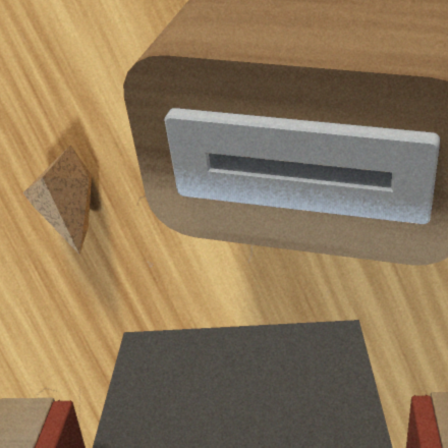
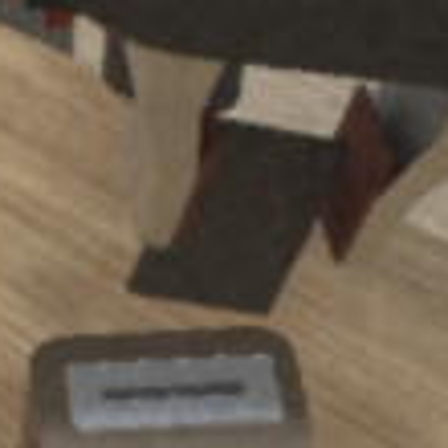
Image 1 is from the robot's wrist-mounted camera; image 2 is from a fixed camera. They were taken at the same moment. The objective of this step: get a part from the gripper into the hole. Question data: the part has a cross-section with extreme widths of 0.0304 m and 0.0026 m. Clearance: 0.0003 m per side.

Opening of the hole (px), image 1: (298, 171)
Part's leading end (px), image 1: (243, 333)
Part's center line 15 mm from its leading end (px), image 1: (243, 413)
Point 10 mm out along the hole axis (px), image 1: (284, 209)
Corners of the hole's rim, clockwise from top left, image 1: (207, 154), (391, 174), (390, 189), (209, 169)
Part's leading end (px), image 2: (197, 302)
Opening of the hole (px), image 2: (174, 390)
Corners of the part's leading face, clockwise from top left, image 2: (125, 286), (264, 310), (267, 318), (127, 294)
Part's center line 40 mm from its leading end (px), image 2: (276, 134)
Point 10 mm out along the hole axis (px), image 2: (180, 362)
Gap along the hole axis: 0.0330 m
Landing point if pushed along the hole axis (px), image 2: (175, 399)
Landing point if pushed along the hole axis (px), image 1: (297, 182)

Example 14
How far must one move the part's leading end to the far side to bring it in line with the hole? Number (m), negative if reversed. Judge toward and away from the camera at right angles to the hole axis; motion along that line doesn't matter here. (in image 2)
0.0022

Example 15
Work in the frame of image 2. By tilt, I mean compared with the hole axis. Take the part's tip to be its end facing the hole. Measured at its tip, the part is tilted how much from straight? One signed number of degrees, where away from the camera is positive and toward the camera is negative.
-19°

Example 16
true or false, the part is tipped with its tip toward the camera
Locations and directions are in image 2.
true

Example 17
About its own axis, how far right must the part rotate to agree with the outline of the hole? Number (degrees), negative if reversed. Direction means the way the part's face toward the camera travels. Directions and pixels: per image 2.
0

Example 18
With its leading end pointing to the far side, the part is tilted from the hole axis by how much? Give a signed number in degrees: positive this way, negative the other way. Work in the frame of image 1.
19

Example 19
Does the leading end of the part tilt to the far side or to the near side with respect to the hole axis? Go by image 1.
Far side
